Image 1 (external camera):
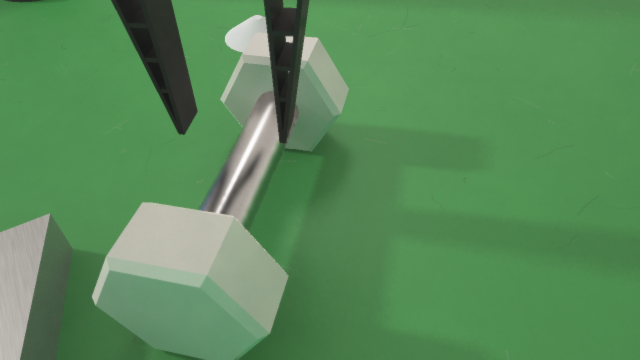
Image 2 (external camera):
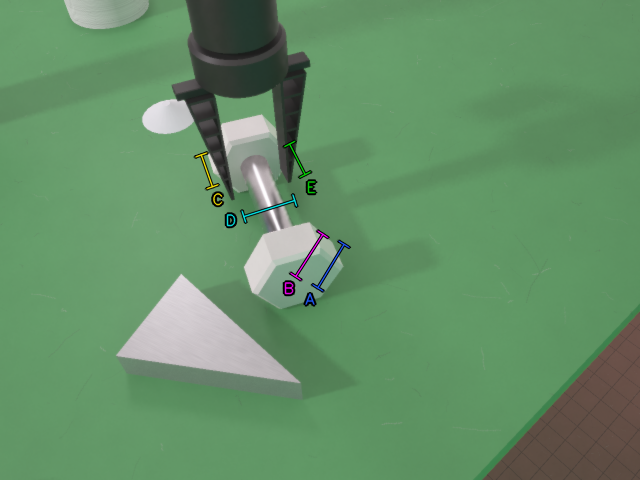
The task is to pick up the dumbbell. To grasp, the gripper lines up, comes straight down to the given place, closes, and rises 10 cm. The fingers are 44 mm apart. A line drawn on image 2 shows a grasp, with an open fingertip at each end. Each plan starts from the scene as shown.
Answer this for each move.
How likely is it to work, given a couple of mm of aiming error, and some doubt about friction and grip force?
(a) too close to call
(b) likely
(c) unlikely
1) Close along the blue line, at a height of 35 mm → c
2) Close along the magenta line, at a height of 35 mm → c
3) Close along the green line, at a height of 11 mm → c
